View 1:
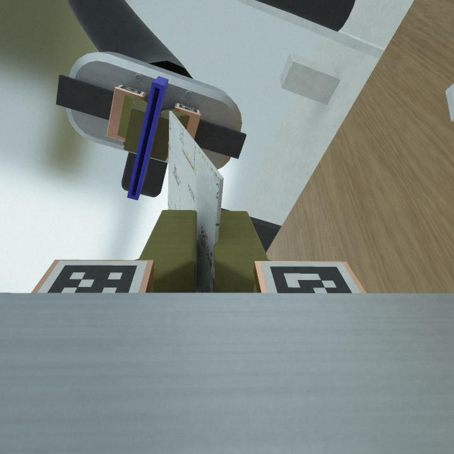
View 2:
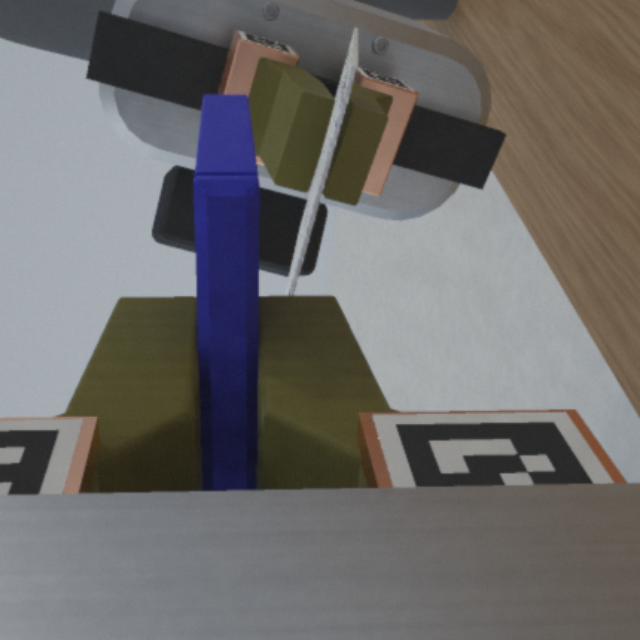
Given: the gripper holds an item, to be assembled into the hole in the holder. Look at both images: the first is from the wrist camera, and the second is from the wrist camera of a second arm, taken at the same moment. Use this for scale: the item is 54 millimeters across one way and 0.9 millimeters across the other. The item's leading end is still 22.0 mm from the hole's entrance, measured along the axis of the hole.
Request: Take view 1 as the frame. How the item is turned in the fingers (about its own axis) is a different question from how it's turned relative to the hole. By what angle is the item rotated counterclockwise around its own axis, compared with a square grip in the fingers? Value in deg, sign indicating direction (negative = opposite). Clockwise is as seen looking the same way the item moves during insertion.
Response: -3

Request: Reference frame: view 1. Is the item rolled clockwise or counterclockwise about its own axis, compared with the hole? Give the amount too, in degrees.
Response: 13° counterclockwise

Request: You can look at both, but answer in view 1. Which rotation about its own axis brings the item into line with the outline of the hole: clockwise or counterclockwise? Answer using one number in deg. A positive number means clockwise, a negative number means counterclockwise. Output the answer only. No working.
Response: 13

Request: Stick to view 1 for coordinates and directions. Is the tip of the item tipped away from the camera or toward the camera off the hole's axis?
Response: away

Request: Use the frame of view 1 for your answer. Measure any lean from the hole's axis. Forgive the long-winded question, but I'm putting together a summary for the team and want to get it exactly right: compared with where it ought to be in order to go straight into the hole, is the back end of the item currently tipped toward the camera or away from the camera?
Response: Toward

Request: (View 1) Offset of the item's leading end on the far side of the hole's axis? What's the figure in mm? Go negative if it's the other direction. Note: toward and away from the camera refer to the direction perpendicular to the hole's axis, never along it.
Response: 3

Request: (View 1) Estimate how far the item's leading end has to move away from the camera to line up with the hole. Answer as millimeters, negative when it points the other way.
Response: -3
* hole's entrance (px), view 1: [144, 145]
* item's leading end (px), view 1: [169, 173]
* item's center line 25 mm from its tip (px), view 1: [176, 194]
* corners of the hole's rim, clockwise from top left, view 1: [155, 88], [159, 89], [135, 195], [131, 194]
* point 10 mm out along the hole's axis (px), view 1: [142, 151]
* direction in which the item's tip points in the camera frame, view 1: [-0.26, -0.45, 0.86]
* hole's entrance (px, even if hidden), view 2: [227, 300]
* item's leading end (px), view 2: [309, 228]
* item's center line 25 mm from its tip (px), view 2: [316, 191]
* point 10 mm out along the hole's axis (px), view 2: [227, 273]
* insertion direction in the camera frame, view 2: [0.05, 0.47, -0.88]
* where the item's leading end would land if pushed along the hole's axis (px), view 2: [323, 280]
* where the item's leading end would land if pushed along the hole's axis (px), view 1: [171, 159]

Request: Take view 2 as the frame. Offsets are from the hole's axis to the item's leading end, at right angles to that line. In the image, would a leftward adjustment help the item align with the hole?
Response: Yes

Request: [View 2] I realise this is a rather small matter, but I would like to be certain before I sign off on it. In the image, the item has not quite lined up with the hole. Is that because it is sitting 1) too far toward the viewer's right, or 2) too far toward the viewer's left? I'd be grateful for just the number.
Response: 1
